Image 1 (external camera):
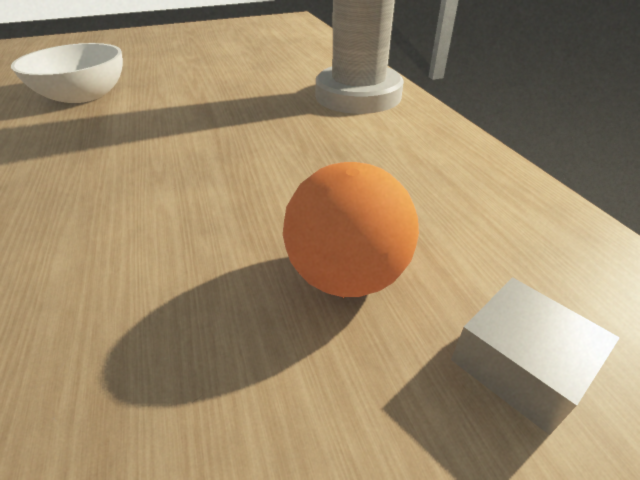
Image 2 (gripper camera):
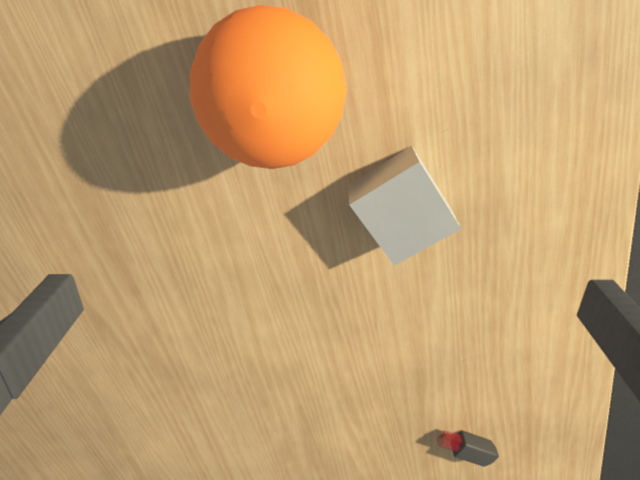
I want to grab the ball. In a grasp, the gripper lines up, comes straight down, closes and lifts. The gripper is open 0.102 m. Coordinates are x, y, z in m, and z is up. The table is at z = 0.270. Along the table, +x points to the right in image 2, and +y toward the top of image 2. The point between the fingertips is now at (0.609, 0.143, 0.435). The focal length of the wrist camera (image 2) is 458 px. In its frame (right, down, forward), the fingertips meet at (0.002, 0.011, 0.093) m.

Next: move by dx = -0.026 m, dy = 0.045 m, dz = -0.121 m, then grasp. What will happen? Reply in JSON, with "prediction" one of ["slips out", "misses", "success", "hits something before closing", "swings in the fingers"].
{"prediction": "slips out"}
